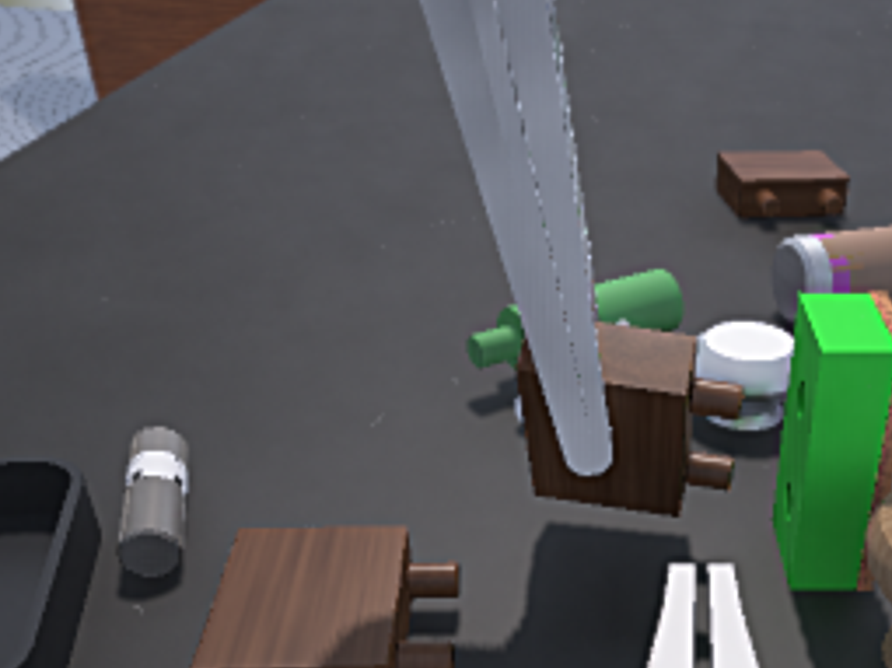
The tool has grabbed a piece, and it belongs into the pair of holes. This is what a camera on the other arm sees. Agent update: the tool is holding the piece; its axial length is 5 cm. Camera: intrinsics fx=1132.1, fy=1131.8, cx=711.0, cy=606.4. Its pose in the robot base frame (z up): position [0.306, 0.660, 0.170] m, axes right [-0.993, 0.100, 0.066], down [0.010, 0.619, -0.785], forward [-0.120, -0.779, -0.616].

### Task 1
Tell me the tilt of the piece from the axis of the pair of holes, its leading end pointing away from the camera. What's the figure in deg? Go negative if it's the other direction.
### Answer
-9
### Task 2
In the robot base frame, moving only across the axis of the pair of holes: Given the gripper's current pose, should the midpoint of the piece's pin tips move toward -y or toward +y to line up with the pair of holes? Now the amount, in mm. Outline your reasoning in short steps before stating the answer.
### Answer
Move toward the bottom of the picture ≈ 2.7 mm, along [0.00, 0.50, -0.86]
Move further from the camera ≈ 1.6 mm, along [0.00, -0.86, -0.50]
y: 2.7 × 0.5 + 1.6 × -0.86 = 0.0 mm
Answer: 0.0 mm
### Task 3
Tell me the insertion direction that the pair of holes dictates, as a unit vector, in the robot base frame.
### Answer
[-1.00, 0.00, 0.00]
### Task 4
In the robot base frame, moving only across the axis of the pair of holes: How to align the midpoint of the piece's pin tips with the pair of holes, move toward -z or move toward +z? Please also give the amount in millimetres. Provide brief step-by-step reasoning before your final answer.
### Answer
Move toward the bottom of the picture ≈ 2.7 mm, along [0.00, 0.50, -0.86]
Move further from the camera ≈ 1.6 mm, along [0.00, -0.86, -0.50]
z: 2.7 × -0.86 + 1.6 × -0.5 = -3.1 mm
Answer: -z, 3.1 mm
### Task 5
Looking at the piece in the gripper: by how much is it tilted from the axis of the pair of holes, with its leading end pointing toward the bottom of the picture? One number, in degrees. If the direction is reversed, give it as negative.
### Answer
8
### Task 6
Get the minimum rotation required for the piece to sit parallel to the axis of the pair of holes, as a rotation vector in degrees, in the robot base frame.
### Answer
[0, 2, 12]
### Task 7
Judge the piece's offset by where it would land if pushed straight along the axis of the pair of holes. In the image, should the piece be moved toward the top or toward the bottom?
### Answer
Bottom
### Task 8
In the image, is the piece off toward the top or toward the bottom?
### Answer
Top
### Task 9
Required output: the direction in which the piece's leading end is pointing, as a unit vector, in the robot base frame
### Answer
[-0.98, 0.21, -0.04]
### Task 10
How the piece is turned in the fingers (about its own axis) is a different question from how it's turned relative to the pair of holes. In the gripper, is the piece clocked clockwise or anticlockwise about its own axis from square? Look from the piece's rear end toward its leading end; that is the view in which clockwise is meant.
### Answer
clockwise
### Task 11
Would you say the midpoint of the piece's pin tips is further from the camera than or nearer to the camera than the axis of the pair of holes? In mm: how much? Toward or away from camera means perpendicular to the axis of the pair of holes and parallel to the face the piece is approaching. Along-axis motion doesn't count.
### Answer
Unclear from this view: somewhere between 6.0 mm nearer and 13.0 mm further. I'd look again from closer, or from another side.
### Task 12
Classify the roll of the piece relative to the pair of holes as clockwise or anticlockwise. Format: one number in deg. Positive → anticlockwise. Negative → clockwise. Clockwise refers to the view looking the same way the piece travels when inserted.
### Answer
-24
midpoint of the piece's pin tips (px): (736, 440)
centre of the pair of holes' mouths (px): (794, 452)
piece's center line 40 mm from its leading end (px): (572, 415)
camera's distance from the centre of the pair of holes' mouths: 27.9 cm
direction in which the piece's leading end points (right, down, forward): [0.99, 0.15, -0.02]
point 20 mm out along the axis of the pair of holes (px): (712, 451)
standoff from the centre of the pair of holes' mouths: 14.4 mm
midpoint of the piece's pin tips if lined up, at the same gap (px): (735, 451)
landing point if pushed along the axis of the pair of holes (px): (795, 441)
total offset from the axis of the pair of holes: 3.1 mm
